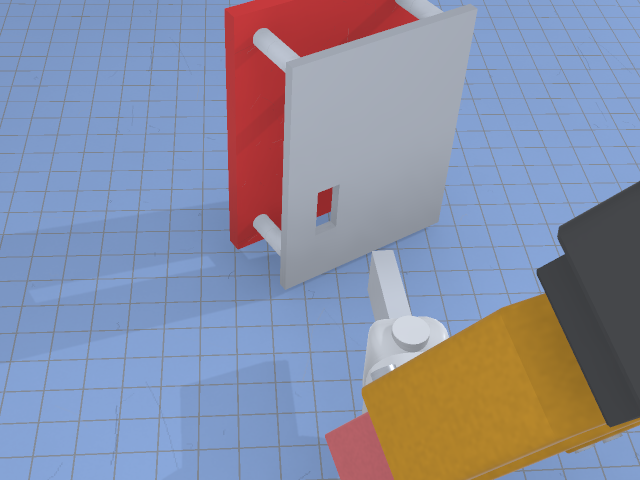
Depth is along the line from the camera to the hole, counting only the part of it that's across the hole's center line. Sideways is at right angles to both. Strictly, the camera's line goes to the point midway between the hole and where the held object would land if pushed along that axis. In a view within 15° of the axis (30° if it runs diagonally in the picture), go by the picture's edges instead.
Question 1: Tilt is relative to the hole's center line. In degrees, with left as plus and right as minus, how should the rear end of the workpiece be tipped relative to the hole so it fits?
-21°
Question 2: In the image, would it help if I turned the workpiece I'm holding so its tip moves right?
No
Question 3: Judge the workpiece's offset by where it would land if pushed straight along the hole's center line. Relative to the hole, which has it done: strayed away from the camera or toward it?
away
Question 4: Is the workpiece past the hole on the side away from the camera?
Yes
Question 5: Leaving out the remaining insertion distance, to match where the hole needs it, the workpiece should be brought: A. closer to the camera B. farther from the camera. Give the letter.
A
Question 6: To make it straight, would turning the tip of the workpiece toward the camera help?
Yes
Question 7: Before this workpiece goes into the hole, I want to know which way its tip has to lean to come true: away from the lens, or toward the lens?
Toward the lens
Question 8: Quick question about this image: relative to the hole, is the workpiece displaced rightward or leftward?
It's displaced leftward.
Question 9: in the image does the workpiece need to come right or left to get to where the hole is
right
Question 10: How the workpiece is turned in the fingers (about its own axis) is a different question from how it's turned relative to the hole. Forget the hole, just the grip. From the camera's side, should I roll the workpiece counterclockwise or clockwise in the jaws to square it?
clockwise
